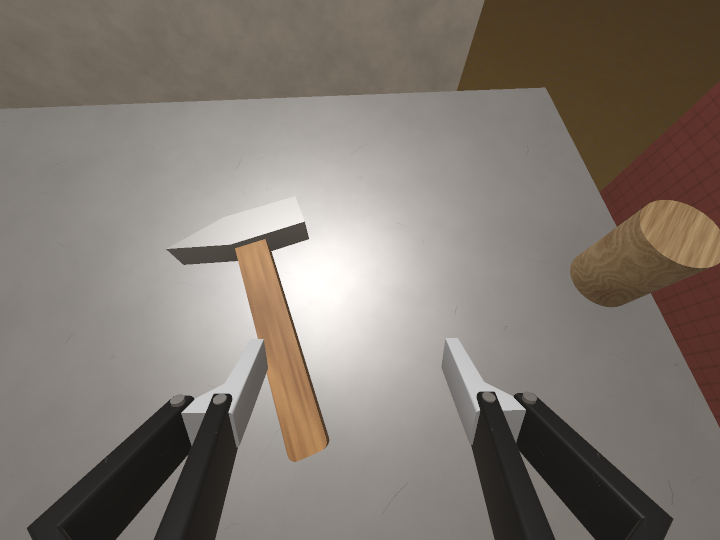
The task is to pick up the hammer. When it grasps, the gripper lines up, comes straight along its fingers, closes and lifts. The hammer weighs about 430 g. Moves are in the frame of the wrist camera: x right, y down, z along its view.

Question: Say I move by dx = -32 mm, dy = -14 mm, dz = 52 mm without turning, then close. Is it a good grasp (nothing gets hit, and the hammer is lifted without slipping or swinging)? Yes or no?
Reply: No

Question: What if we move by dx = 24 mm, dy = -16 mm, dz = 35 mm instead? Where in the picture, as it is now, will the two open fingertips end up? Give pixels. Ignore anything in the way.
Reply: [324, 312] and [468, 311]

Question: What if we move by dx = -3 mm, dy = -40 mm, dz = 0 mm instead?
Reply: [260, 272] and [438, 272]

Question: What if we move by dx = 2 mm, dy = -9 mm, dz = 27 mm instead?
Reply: [283, 325] and [434, 325]

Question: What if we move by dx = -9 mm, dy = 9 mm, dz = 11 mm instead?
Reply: [255, 366] and [420, 365]

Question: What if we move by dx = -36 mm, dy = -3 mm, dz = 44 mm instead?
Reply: [230, 330] and [368, 329]

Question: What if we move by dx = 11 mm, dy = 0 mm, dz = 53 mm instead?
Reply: [307, 332] and [439, 331]

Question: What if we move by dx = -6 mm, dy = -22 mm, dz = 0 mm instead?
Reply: [253, 308] and [430, 307]

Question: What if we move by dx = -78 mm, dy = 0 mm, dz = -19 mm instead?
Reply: [69, 366] and [274, 365]
